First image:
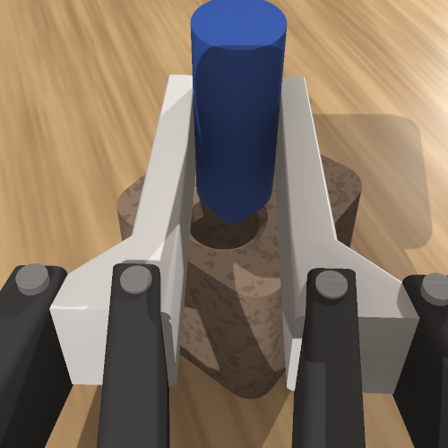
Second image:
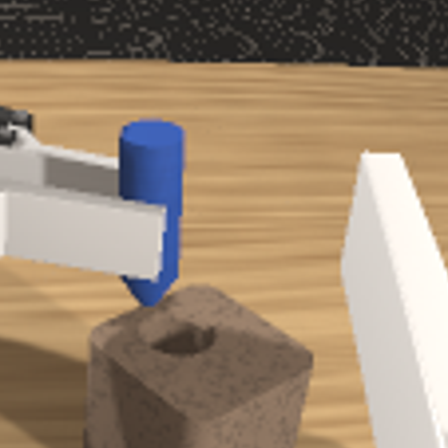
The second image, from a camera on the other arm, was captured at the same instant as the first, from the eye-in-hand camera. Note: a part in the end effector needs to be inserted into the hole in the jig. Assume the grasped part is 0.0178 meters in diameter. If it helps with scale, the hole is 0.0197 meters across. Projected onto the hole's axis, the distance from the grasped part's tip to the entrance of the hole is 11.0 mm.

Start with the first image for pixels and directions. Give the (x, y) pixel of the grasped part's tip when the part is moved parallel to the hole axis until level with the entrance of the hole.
[233, 244]

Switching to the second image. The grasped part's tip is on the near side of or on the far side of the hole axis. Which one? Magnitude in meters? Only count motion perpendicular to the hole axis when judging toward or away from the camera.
Near side, 0.0013 m

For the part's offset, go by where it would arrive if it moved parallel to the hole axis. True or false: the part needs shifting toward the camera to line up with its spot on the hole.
False

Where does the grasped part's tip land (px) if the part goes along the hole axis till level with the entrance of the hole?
[144, 331]

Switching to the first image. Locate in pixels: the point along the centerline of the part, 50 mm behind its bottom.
[237, 50]

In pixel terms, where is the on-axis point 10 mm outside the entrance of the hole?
[223, 189]

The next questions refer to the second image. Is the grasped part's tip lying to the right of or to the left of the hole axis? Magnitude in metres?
Left, 0.0100 m

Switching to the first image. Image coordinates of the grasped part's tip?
[233, 215]

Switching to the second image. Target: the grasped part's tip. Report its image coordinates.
[147, 302]

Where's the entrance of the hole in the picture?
[177, 332]

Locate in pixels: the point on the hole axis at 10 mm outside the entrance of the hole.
[180, 306]

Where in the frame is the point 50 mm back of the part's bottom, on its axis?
[151, 154]

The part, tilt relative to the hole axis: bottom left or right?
Right

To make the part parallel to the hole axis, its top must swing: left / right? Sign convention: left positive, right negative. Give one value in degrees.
-3

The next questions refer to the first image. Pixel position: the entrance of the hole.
[223, 215]
